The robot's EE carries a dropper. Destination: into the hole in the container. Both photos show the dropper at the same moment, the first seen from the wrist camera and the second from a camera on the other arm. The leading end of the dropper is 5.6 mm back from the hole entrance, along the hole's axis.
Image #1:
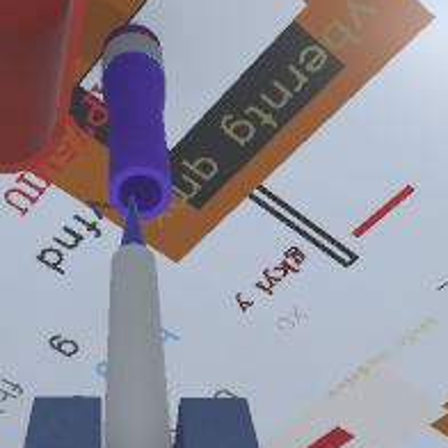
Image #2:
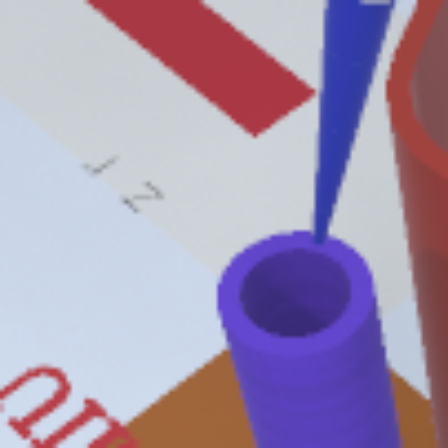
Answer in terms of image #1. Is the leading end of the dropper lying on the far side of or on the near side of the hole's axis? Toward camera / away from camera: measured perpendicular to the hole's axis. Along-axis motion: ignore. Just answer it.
near side
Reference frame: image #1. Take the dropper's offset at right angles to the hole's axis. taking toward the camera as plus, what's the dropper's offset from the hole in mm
+3 mm
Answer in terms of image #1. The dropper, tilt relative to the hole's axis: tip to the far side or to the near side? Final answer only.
far side
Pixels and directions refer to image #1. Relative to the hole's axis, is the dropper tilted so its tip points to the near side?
no
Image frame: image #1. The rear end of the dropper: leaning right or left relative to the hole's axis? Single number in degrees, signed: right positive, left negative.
0
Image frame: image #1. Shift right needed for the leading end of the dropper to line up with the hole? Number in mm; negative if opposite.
2
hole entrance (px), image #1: x=140, y=194
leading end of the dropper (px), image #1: x=131, y=198
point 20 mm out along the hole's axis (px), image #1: x=143, y=245
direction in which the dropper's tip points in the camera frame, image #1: [0.00, -0.42, 0.91]
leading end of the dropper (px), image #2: x=318, y=240
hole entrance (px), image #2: x=295, y=292
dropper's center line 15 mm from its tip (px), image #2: x=336, y=133
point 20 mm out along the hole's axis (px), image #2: x=263, y=149
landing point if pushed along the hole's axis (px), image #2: x=326, y=277
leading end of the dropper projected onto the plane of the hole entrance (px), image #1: x=131, y=184
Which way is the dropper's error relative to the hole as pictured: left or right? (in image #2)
Right
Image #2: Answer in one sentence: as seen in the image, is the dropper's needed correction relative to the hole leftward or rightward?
Its needed correction is leftward.
